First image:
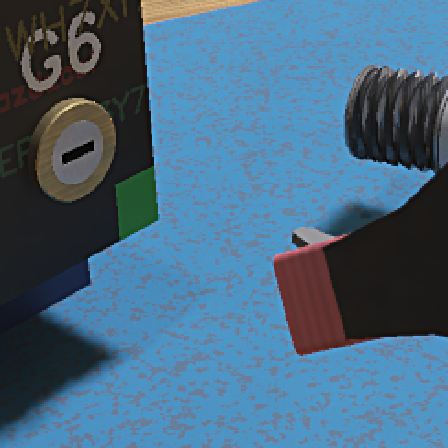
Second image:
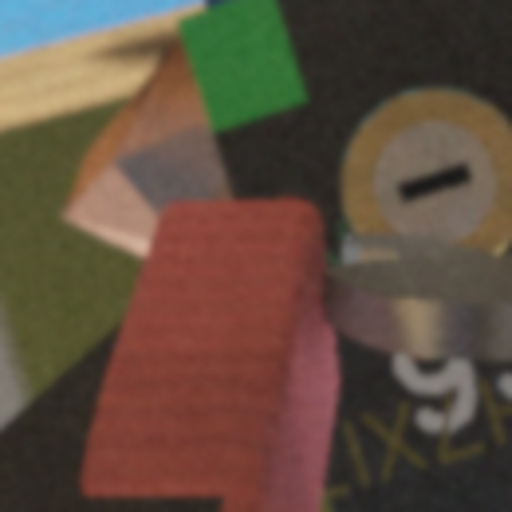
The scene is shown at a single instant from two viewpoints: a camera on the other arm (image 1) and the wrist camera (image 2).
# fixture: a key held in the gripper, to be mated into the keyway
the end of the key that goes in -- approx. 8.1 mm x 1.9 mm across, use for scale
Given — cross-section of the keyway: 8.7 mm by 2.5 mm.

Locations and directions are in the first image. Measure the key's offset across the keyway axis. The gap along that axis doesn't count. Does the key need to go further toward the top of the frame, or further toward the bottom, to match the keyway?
Further toward the bottom
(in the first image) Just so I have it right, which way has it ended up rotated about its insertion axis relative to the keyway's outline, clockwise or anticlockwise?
Clockwise
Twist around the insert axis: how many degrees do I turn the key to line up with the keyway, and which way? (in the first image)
17°, counterclockwise
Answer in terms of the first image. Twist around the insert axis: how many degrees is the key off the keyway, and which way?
17°, clockwise
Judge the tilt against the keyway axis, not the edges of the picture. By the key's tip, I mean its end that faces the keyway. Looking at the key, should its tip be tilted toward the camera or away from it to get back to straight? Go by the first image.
toward
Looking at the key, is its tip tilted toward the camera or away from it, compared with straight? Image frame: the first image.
away
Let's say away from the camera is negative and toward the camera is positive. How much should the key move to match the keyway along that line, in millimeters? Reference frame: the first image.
-1 mm
